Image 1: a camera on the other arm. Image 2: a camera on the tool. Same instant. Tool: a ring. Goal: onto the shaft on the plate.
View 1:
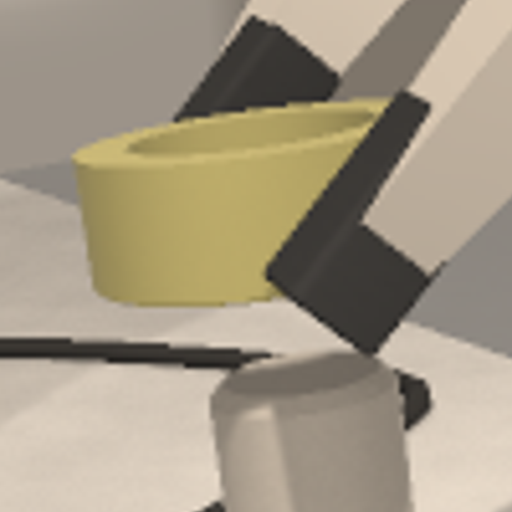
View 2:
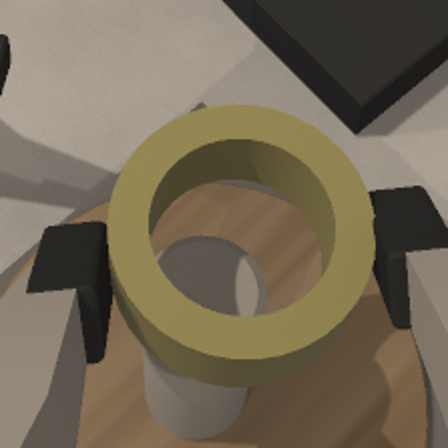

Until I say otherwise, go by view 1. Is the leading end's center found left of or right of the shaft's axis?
left
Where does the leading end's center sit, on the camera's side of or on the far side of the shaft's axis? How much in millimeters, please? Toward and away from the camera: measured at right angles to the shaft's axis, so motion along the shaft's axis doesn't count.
far side, 3 mm
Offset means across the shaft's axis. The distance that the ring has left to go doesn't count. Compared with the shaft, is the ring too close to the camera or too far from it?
Too far
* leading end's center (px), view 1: (269, 264)
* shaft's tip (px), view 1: (301, 372)
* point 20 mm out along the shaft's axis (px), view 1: (272, 157)
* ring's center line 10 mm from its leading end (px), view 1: (254, 156)
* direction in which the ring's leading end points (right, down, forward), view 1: [0.13, 0.96, 0.26]
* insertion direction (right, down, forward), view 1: [0.13, 0.95, 0.28]
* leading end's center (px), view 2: (235, 260)
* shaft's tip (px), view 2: (204, 292)
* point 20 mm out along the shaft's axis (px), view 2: (209, 235)
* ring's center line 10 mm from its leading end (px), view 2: (241, 230)
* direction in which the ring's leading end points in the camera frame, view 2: [-0.06, 0.54, 0.84]
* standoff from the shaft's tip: 10 mm
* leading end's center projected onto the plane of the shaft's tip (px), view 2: (231, 285)
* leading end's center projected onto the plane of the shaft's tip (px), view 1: (282, 365)
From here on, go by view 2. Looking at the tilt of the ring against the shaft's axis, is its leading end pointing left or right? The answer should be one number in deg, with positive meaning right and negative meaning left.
-1
